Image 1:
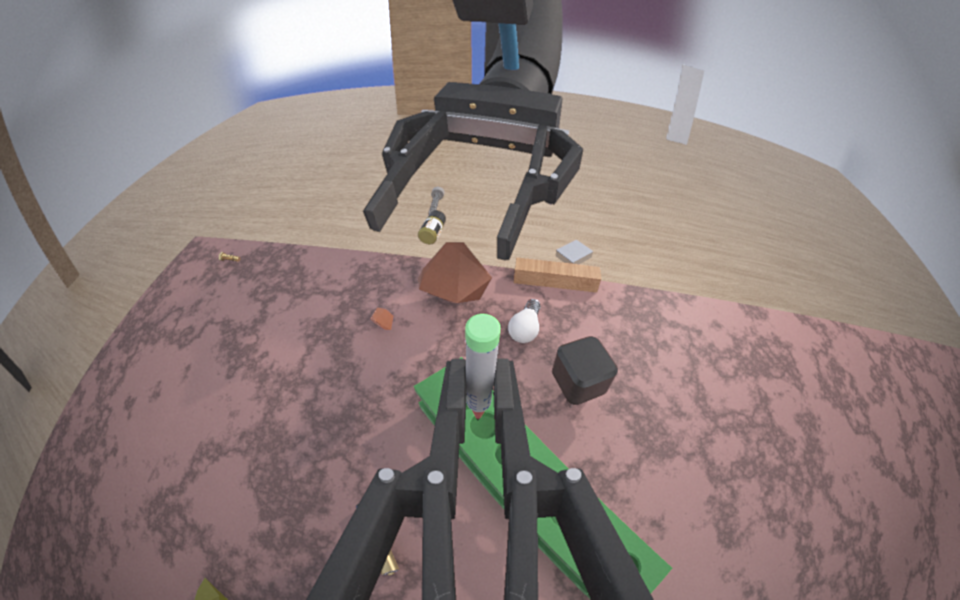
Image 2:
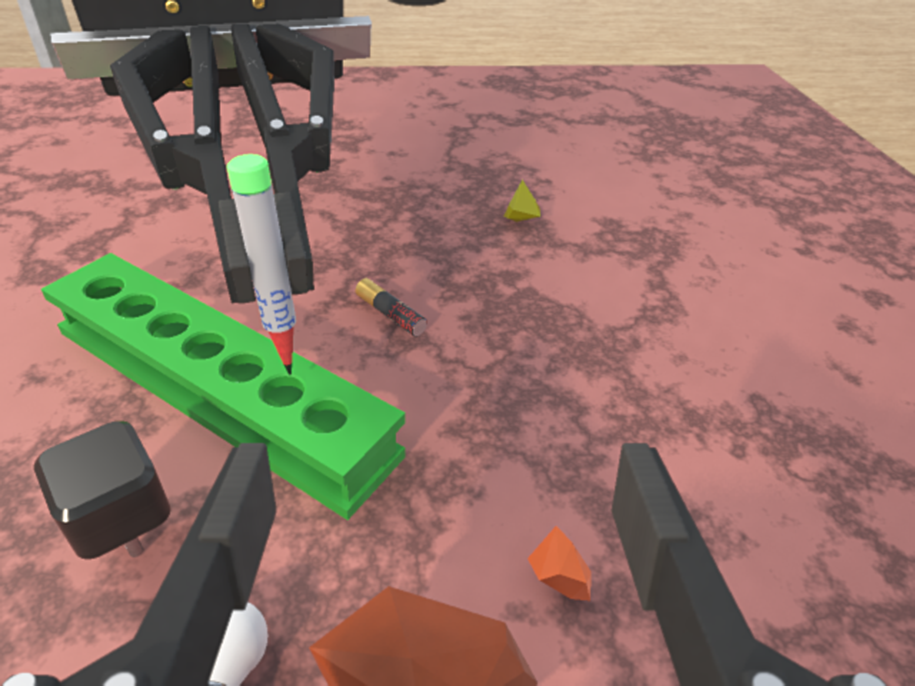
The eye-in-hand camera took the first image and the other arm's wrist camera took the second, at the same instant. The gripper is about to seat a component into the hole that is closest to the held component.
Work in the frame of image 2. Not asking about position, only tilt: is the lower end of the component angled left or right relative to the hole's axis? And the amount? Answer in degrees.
Right, 2°
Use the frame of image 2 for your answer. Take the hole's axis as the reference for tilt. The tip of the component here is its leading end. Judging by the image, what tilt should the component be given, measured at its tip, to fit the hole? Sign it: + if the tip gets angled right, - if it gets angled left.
-2°
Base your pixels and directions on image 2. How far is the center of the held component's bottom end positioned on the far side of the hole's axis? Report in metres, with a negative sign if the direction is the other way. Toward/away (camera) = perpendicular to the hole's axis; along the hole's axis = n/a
0.0005
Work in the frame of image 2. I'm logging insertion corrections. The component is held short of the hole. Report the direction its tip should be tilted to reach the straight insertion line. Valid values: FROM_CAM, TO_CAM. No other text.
FROM_CAM
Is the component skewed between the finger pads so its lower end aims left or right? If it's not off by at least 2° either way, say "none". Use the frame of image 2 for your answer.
none
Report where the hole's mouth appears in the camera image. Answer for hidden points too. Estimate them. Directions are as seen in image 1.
(484, 424)
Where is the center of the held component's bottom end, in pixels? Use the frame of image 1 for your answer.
(477, 419)
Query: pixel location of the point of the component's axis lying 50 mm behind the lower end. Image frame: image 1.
(480, 376)
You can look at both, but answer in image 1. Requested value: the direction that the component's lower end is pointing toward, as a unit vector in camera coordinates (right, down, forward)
[-0.03, 0.65, 0.76]
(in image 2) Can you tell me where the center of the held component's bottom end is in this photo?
(290, 374)
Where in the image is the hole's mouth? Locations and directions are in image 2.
(282, 389)
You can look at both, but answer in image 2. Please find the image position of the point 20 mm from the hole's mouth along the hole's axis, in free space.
(275, 352)
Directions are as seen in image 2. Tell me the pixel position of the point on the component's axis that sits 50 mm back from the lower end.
(267, 263)
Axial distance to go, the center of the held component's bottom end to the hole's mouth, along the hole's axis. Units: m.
0.0072 m
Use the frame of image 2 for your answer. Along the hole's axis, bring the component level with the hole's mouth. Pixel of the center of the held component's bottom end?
(292, 387)
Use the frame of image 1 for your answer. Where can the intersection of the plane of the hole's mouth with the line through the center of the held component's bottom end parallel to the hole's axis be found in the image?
(477, 425)
